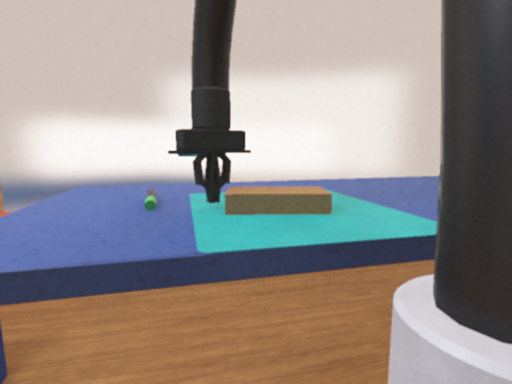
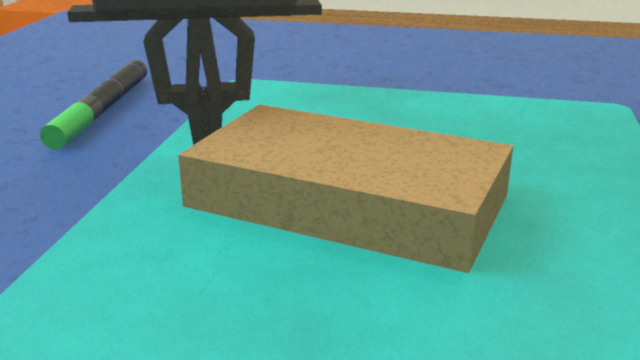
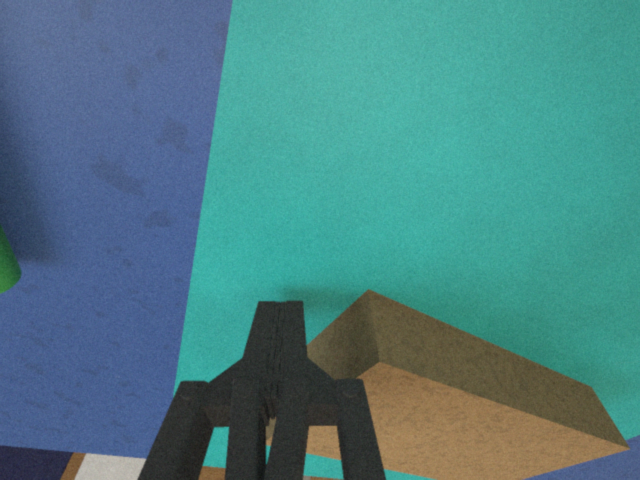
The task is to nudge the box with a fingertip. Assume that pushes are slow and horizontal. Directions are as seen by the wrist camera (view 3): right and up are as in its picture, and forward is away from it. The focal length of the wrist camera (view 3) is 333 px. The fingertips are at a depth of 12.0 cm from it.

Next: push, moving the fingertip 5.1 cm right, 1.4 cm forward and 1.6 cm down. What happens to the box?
It slides, and turns clockwise by about 20° (seen from above).
